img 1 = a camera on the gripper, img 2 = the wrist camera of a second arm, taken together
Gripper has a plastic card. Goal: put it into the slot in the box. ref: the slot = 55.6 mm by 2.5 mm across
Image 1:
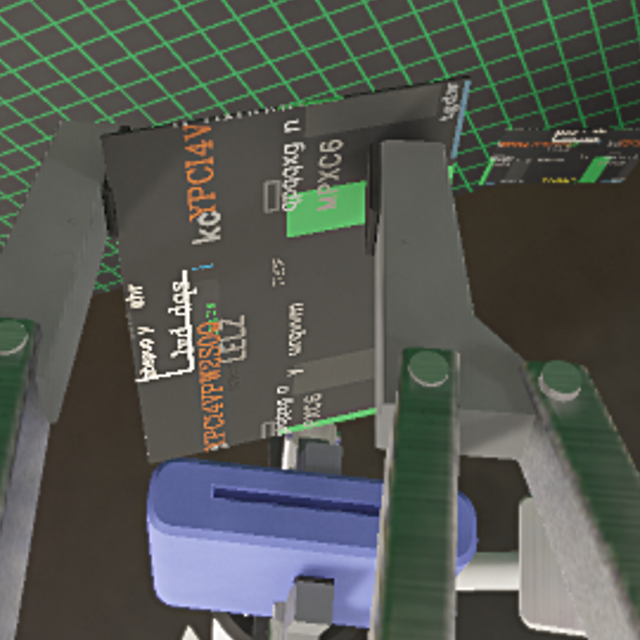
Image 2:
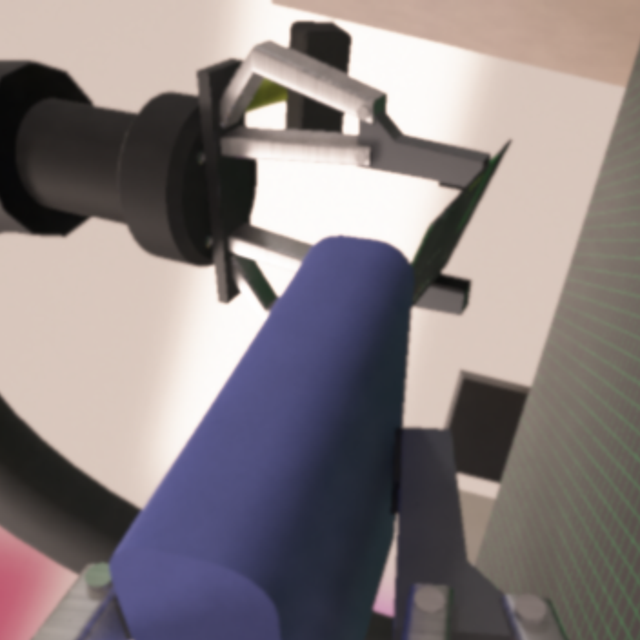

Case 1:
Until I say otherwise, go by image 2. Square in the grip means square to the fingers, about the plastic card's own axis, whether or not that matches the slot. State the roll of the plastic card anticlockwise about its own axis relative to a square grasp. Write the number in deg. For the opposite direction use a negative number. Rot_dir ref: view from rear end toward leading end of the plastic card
19

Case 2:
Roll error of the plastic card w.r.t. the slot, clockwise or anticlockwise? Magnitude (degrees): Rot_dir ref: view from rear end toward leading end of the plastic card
anticlockwise, 19°

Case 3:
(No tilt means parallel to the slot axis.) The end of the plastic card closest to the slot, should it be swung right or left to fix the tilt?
It should be swung right.

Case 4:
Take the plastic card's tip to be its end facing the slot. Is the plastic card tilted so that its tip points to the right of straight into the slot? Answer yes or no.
no

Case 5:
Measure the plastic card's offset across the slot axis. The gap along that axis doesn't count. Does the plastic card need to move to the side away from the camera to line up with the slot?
No

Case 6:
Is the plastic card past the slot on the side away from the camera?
Yes

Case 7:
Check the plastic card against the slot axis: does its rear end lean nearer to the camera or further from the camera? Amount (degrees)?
further, 1°

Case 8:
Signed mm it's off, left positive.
4.0 mm

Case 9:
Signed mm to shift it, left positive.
-4.0 mm
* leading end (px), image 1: (281, 432)
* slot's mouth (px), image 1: (320, 503)
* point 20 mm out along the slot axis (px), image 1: (329, 476)
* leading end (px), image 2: (391, 305)
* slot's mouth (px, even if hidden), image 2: (365, 409)
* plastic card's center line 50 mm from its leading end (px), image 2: (446, 241)
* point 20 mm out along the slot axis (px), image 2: (387, 356)
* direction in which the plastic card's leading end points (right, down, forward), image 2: [-0.42, 0.57, -0.71]
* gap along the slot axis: 64.4 mm
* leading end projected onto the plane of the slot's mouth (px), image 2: (329, 451)
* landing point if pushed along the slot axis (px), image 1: (261, 529)

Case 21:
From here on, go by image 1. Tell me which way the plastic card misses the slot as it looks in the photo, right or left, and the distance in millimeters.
Left, 12.6 millimeters
